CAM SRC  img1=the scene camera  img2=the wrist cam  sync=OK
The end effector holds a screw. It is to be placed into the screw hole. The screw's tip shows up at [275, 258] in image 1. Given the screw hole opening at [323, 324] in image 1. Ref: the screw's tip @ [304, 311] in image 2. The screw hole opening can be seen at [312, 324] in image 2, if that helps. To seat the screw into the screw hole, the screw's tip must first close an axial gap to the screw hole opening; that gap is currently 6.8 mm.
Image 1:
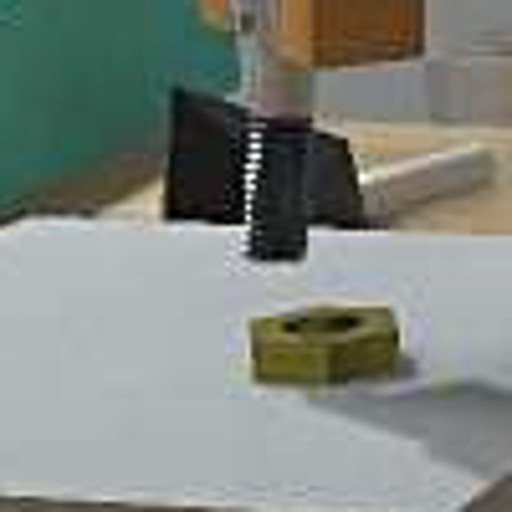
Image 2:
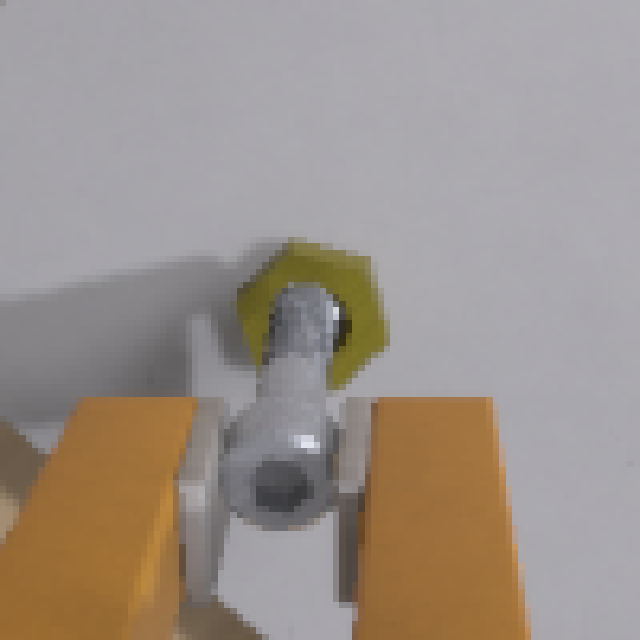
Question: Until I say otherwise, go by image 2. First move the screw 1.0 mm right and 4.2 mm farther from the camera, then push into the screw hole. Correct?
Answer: No. Tilt the screw's tail end 5 deg closer to the camera, pivoting on its tip. Then make that move, and push it straight in.
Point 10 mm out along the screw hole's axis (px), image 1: [319, 217]
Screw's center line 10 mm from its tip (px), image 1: [280, 149]
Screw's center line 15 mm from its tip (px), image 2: [291, 396]
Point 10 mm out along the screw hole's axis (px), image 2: [304, 369]
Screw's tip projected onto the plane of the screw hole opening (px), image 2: [309, 282]
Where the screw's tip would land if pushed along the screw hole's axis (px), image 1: [278, 332]

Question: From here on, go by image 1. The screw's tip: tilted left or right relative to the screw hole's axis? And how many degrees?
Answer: 5 deg left

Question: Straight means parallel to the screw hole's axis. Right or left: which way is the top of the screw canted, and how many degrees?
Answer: Right, 5 degrees
